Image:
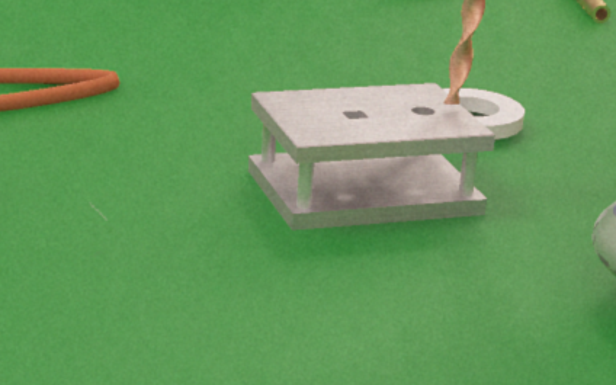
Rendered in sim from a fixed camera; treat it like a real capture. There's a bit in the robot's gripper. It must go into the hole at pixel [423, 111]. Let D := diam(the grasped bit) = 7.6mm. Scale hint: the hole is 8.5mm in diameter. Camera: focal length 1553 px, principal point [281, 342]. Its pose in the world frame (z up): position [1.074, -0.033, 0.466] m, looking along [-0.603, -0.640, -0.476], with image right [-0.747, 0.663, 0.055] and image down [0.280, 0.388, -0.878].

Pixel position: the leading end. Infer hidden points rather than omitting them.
[451, 103]
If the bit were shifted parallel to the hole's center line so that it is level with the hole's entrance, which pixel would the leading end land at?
[450, 111]
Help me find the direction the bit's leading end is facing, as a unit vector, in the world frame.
[0.11, -0.05, -0.99]
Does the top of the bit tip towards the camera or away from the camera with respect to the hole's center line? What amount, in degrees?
away, 3°
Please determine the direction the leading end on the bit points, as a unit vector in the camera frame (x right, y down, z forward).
[-0.17, 0.89, 0.43]
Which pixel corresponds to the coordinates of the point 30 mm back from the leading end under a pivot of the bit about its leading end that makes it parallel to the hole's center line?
[461, 17]
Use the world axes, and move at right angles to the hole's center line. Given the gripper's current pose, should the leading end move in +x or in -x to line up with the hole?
+x
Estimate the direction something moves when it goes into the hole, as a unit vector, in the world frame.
[0.00, 0.00, -1.00]
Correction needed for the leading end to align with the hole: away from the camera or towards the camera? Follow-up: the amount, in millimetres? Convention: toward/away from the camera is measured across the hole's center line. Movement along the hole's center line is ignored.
towards, 2.6 mm
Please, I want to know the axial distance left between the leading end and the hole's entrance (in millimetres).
2.8 mm
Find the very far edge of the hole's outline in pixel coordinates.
[423, 106]
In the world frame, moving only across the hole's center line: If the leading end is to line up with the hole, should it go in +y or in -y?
-y
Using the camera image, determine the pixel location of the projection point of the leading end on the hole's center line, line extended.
[424, 103]
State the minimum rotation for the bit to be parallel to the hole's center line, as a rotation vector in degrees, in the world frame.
[3, 7, 0]
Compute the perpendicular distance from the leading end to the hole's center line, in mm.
9.7 mm
